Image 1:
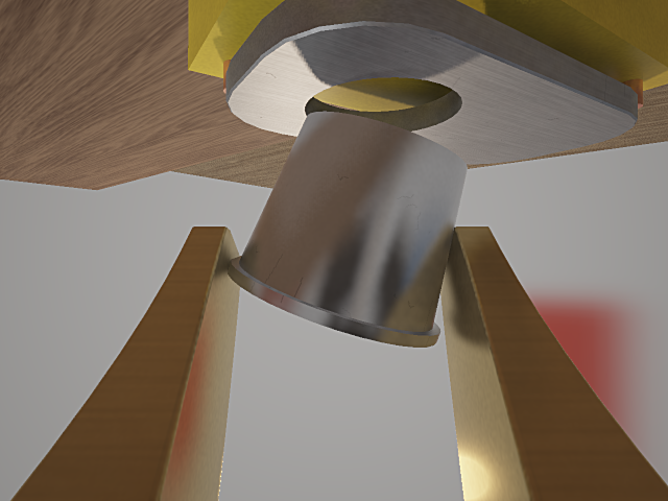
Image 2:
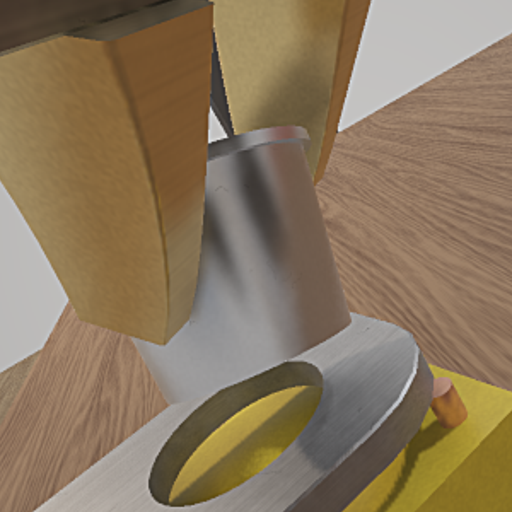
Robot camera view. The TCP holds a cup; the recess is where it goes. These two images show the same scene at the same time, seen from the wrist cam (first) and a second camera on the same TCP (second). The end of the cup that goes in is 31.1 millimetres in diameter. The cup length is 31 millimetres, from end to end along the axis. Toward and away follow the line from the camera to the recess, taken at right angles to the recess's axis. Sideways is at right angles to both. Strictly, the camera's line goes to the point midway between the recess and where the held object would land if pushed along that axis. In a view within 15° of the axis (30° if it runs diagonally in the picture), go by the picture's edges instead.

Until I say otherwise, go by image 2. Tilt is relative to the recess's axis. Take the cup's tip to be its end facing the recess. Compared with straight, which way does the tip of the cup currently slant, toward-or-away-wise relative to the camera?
Toward the camera

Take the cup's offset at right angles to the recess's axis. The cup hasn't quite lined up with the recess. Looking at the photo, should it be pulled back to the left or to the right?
It should be pulled back to the left.

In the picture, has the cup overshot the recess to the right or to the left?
It has overshot to the right.

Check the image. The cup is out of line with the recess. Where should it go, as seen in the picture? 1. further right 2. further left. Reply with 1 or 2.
2

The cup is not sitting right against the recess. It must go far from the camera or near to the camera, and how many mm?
Far from the camera, by 8.8 mm.

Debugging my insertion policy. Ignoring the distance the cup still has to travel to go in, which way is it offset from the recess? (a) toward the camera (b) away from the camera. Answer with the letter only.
a

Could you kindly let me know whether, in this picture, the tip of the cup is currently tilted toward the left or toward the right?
The tip is tilted toward the left.

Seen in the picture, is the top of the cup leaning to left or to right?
right
